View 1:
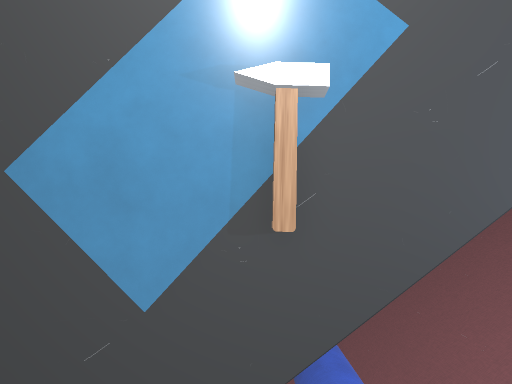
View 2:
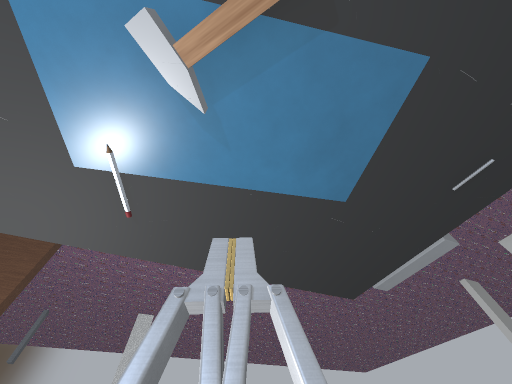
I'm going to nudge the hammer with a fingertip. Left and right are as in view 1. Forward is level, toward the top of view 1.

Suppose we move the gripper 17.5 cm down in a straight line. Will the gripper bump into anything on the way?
No
